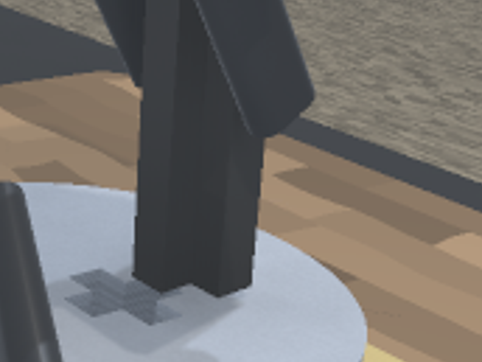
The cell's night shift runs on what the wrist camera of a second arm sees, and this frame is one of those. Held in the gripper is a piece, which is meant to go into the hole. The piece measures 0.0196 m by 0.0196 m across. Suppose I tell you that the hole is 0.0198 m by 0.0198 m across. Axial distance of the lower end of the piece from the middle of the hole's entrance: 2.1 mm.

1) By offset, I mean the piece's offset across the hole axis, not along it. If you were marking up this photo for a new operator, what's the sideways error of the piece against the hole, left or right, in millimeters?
Right, 10.2 mm

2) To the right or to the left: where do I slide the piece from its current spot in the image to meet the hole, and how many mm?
To the left, 10.2 mm
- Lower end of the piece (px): (192, 269)

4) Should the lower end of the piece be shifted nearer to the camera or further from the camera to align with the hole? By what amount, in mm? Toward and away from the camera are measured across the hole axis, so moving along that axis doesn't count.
Nearer, 9.8 mm

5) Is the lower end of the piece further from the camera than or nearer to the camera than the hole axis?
Further
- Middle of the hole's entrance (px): (124, 295)
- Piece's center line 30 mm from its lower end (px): (204, 101)

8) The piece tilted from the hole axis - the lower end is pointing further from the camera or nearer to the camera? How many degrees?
Further, 3.6 degrees

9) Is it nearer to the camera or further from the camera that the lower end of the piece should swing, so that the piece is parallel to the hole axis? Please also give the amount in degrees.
Nearer, 3.6 degrees
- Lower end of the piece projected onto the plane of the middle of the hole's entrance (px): (190, 280)

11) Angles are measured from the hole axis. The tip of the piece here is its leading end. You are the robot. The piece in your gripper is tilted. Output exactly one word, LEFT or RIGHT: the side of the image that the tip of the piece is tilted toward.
RIGHT

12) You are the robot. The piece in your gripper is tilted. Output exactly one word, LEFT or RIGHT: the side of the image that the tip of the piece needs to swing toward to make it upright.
LEFT
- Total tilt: 5.8 degrees
